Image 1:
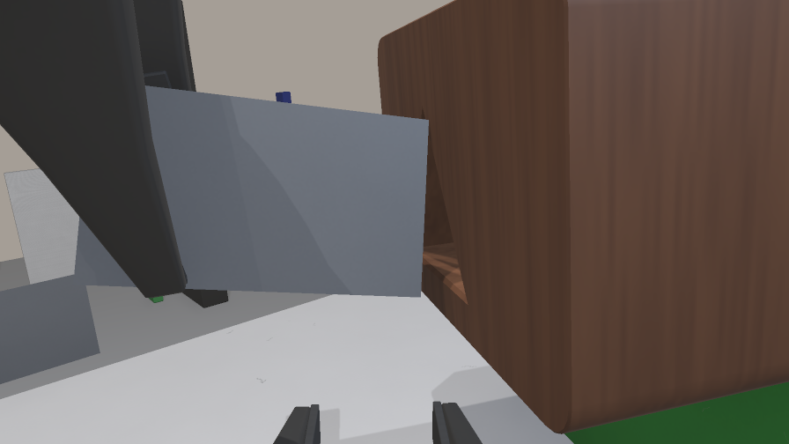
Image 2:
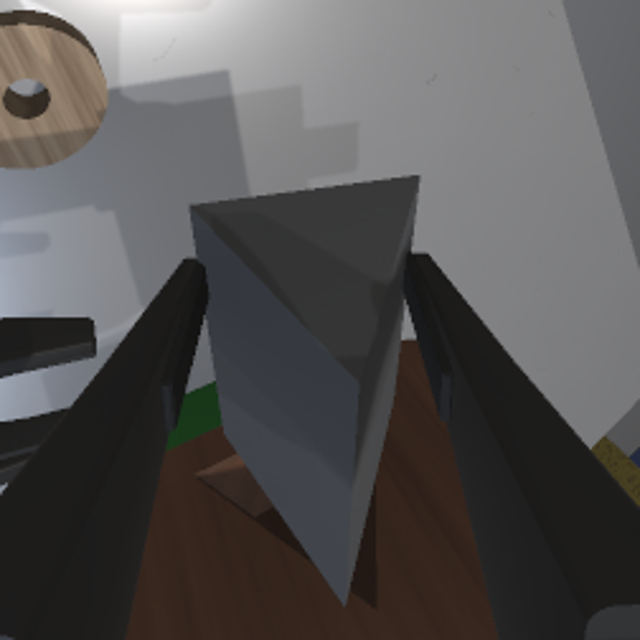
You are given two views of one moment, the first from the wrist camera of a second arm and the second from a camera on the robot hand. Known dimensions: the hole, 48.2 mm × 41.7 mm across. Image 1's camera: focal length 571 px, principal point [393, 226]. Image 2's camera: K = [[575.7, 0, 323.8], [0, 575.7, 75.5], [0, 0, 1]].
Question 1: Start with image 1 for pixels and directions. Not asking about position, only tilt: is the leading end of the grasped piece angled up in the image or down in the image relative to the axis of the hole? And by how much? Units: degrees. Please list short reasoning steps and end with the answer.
Leading end at [410, 212]
50 mm back along its center line: [212, 196]
If it were straight, that would be at [214, 237]
The difference has a component of 40.0 px up in the image
At about 4.1 px/mm, that's 40.0 / 4.1 = 9.8 mm
Its tail end leans asin(9.8 / 50) = 11° that way, so its leading end points down in the image
=> Down, 11°

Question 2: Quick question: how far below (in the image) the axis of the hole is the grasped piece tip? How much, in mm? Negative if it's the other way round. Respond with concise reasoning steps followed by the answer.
Leading end at [410, 212], hole at [430, 220]
Gap along the axis ≈ 5.0 mm
Pushed straight in, it lands at [428, 209]
Its miss has a component of 10.6 px up in the image
Scale that way ≈ 3.75 px/mm
Offset = 10.6 / 3.75 = 2.8 mm
=> -2.8

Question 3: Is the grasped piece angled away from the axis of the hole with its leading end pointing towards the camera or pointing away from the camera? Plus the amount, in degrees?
Away, 3°

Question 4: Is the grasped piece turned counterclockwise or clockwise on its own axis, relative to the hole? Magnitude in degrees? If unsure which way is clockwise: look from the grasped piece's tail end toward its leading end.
Clockwise, 15°

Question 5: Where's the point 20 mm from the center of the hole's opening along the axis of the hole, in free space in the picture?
[356, 230]

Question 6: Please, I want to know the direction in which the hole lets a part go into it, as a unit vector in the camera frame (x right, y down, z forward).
[0.97, -0.13, 0.22]

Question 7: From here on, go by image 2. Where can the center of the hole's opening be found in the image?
[313, 477]

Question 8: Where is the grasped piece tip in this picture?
[320, 469]

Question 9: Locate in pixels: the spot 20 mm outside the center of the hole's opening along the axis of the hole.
[305, 416]

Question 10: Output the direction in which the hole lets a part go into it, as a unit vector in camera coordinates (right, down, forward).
[0.08, 0.93, 0.35]

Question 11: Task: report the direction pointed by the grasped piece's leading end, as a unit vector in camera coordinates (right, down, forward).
[-0.01, 0.86, 0.51]

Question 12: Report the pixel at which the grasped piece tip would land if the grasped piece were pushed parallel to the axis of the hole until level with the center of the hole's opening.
[322, 484]
